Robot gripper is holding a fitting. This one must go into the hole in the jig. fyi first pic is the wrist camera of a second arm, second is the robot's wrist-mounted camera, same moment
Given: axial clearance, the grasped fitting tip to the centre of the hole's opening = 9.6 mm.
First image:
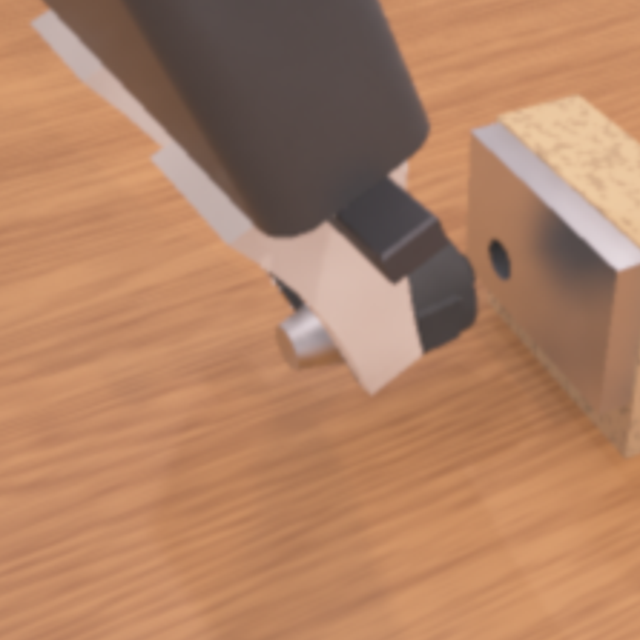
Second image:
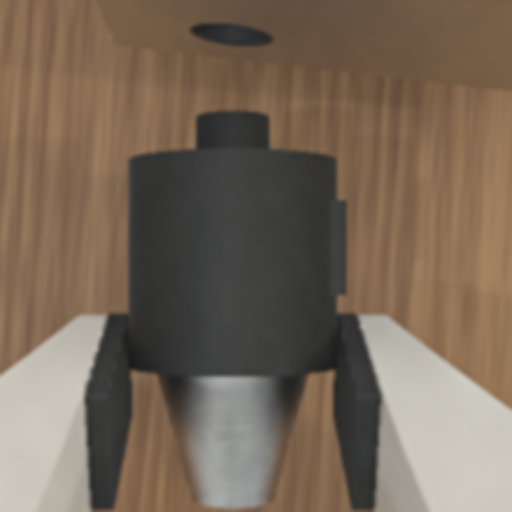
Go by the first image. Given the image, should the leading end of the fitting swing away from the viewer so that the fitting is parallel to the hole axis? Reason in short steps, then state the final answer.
Leading end at [464, 269]
30 mm back along its center line: [346, 322]
If it were straight, that would be at [338, 309]
The difference has a component of 2.9 px toward the viewer
At about 1.45 px/mm, that's 2.9 / 1.45 = 2.0 mm
Its back end leans asin(2.0 / 30) = 4° that way, so its leading end points away from the viewer
Answer: No

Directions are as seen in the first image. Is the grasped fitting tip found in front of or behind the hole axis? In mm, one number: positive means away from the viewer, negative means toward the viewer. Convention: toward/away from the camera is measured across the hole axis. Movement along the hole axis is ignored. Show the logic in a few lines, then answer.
The first image: leading end at [464, 269], hole at [499, 259]
The second image: leading end at [232, 116], hole at [231, 35]
Let g be the gap along the axis, d the offset away from the first image's camera, and s the offset downward in the first image
s ≈ -0.1 mm
In the first image it looks 7.9 mm out along the axis: 0.9 g + 0.43 d = 7.9
In the second image it looks 1.2 mm across the axis (right is positive): -0.72 d + 0.7 s = 1.2
Solving: g = 9.6 mm, d = -1.8 mm
Answer: -1.8

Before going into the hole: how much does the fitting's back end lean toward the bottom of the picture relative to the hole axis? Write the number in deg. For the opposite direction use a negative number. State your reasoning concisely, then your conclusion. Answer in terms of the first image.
Leading end at [464, 269]
30 mm back along its center line: [346, 322]
If it were straight, that would be at [338, 309]
The difference has a component of 14.4 px toward the bottom of the picture
At about 4.84 px/mm, that's 14.4 / 4.84 = 3.0 mm
Its back end leans asin(3.0 / 30) = 6° that way, so its leading end points toward the top of the picture
Answer: 6

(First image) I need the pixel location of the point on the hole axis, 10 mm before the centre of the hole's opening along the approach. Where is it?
[459, 271]

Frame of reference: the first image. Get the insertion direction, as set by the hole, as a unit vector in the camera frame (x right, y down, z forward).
[0.90, -0.24, 0.35]

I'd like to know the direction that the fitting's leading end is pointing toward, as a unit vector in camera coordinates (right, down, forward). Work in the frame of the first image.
[0.85, -0.32, 0.42]

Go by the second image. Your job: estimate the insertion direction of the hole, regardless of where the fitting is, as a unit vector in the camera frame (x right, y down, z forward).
[0.12, -0.99, 0.02]

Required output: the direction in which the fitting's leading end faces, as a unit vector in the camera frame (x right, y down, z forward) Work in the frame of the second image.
[0.00, -1.00, -0.01]

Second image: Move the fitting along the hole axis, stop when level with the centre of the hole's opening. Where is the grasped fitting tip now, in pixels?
[242, 33]

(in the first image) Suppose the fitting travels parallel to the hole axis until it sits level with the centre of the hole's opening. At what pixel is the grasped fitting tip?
[502, 257]
